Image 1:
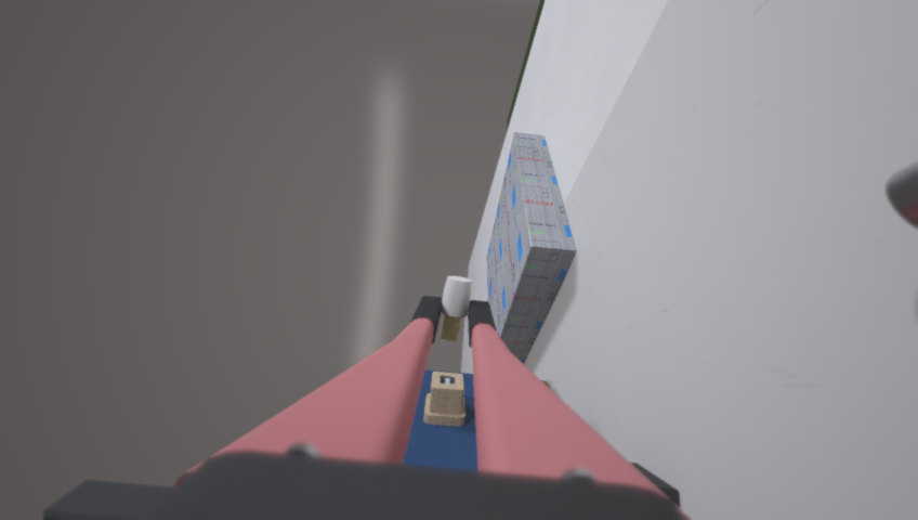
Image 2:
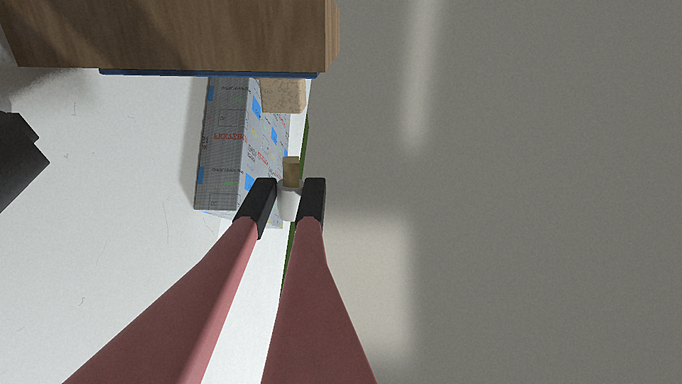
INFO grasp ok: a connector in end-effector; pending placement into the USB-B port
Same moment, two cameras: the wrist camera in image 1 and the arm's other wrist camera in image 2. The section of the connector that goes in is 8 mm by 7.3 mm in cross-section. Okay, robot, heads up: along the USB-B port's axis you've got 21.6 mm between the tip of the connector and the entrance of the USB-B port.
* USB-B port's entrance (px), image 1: (447, 379)
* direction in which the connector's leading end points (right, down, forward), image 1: [-0.16, 0.98, 0.11]
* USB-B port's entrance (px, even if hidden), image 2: (285, 109)
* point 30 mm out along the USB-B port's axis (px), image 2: (289, 176)
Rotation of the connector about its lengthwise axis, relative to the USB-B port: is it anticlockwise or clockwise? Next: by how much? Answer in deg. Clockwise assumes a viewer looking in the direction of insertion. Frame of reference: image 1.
Unclear from this view: probably between 29° clockwise and 2° anticlockwise. A closer look or another angle would help.
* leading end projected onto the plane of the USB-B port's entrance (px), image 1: (445, 380)
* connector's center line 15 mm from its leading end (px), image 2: (290, 189)
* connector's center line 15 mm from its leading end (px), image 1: (454, 307)
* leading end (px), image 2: (290, 159)
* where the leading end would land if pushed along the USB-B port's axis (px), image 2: (287, 109)
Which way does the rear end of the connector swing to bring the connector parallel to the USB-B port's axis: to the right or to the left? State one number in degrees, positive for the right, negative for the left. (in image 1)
-4
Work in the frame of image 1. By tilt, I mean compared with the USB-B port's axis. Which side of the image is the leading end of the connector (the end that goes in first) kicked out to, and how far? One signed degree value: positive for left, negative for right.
4°
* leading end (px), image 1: (449, 338)
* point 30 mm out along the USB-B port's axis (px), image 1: (454, 320)
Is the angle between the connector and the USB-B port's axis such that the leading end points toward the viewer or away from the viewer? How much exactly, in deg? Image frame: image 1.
1° toward
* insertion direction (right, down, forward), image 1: [-0.10, 0.99, 0.14]
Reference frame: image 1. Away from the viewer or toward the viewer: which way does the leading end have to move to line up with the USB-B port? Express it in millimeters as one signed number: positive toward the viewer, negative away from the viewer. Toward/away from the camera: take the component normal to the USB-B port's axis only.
-1
